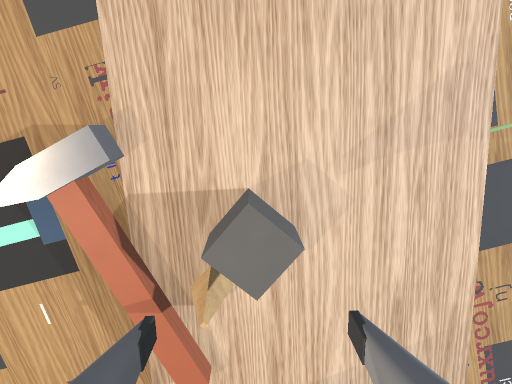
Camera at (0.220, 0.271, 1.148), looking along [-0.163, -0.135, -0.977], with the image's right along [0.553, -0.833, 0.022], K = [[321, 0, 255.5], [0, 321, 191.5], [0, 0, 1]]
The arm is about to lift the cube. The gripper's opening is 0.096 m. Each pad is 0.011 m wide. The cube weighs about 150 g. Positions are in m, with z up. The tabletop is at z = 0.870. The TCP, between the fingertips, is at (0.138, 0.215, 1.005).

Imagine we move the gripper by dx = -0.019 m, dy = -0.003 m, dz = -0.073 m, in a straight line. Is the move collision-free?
Yes.

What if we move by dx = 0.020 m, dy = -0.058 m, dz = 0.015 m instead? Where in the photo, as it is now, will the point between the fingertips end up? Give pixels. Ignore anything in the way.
(379, 370)

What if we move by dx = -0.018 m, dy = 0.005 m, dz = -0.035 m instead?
(229, 307)
